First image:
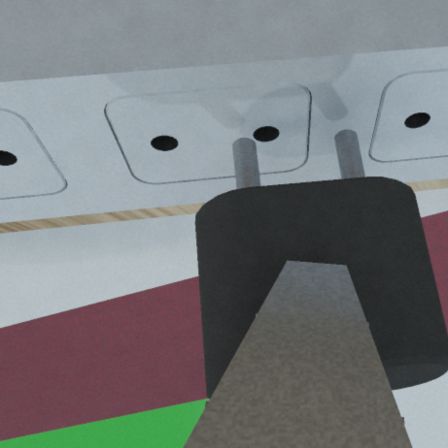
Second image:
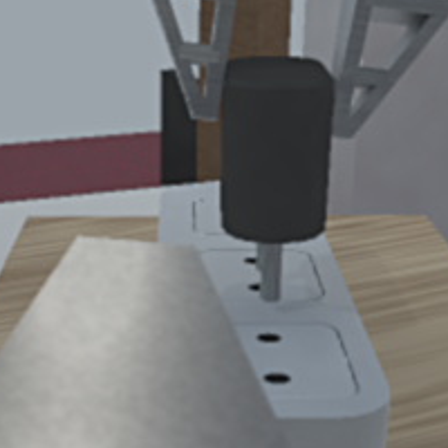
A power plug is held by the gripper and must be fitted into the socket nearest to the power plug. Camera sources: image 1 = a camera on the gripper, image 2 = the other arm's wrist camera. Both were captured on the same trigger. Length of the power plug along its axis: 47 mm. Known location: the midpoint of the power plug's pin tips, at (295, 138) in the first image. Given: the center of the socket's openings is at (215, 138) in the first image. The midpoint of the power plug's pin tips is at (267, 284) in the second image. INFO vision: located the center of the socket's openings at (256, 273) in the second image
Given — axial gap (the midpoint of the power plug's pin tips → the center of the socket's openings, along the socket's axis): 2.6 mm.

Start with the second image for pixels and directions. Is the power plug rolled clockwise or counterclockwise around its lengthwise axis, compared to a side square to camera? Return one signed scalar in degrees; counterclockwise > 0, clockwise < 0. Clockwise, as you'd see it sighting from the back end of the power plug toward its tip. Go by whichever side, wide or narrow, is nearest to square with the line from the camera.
4

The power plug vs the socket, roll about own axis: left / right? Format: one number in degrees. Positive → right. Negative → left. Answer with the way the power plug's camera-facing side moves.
-1

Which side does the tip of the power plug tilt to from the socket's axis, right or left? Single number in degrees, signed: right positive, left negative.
0

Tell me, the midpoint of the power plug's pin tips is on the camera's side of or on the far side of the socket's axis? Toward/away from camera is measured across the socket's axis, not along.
Camera's side

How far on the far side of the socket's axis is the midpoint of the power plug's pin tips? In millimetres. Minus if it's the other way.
-14
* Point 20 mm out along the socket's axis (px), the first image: (224, 233)
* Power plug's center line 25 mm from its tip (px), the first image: (313, 261)
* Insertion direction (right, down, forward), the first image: [-0.13, -0.91, 0.39]
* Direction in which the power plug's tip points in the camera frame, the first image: [-0.13, -0.91, 0.39]
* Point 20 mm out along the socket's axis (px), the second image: (259, 190)
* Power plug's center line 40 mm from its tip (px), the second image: (275, 101)
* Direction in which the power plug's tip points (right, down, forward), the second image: [0.02, 0.92, 0.40]
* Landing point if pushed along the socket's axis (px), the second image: (267, 295)
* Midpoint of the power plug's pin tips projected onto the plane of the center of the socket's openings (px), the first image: (293, 127)
